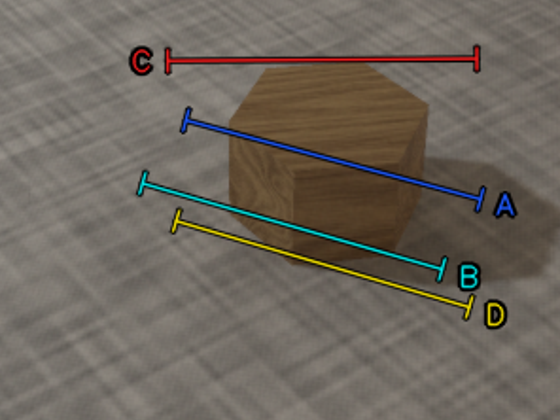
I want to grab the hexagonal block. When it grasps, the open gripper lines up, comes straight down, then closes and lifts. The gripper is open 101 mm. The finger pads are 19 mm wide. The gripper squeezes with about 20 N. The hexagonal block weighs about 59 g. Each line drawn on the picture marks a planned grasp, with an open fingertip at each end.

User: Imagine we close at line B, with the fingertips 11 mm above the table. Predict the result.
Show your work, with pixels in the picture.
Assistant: Open fingertips: [142, 183] and [442, 269]
Way in: clear.
The fingers overlap it by 26 mm from their tips.
They meet a corner or a slope.
That's too steep for friction to hold.
Answer: It slips out as the fingers close.
